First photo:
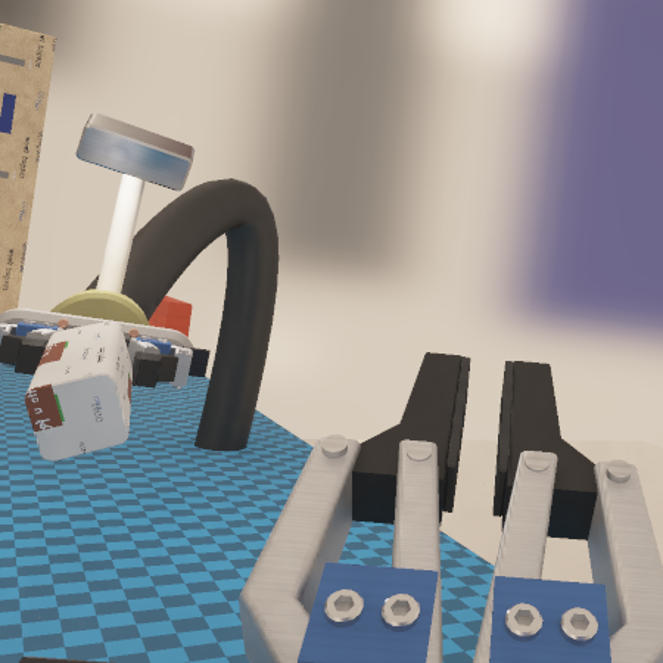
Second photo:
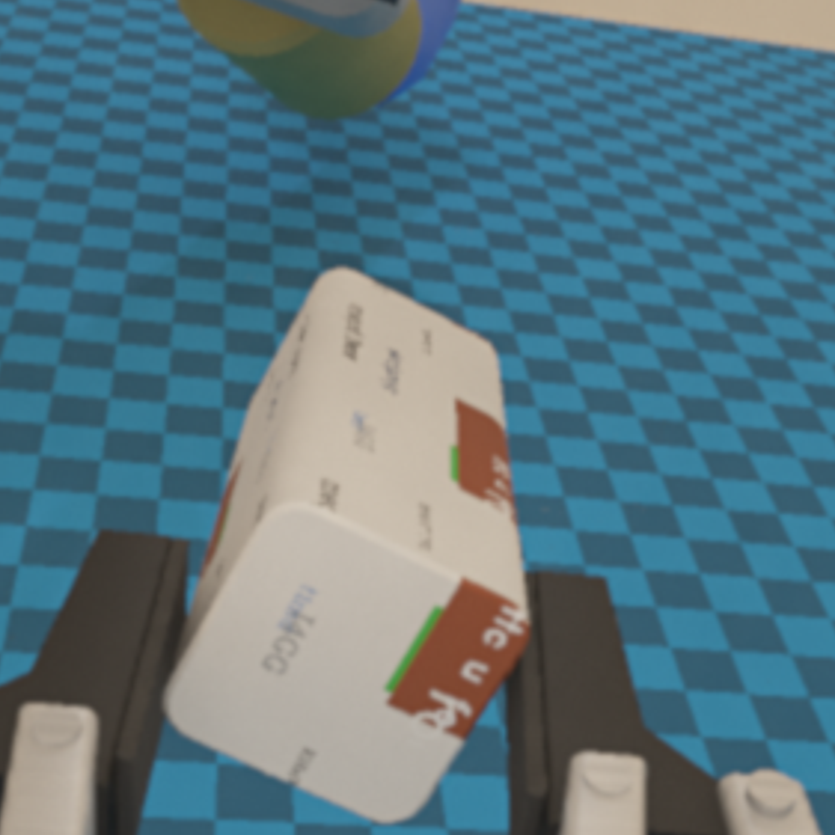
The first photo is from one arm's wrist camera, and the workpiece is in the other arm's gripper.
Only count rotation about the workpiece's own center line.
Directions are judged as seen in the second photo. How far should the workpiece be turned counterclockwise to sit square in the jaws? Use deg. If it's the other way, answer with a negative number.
22.6

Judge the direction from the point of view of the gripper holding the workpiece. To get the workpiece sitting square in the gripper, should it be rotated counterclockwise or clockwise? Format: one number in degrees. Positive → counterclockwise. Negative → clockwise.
22.6
